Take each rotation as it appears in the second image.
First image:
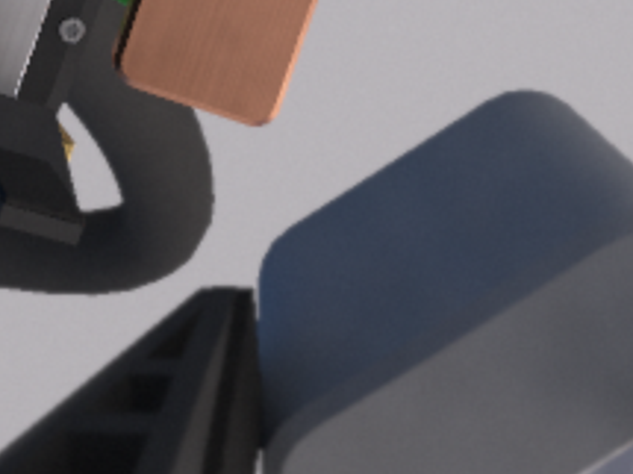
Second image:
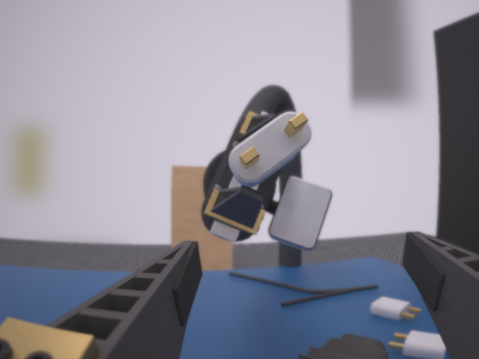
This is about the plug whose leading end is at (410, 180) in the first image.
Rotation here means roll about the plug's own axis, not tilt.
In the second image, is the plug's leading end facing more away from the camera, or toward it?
toward
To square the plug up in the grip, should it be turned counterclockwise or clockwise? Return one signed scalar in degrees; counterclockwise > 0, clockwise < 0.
31
